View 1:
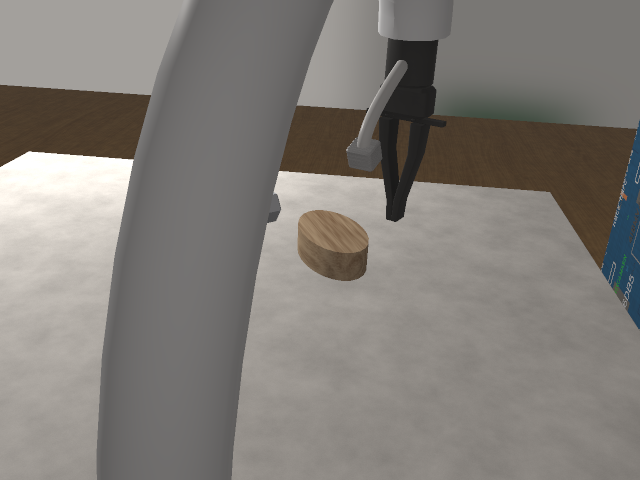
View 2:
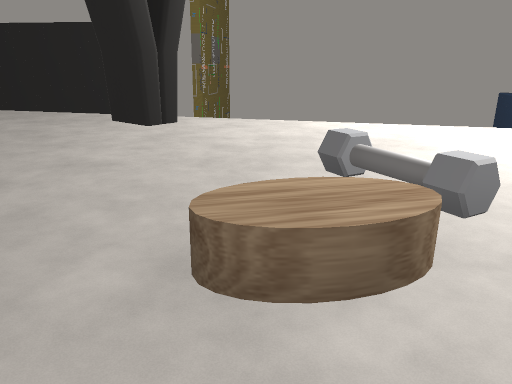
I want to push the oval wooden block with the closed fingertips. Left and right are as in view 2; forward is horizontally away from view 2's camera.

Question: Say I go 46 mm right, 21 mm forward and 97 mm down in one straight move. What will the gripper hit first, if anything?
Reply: The oval wooden block
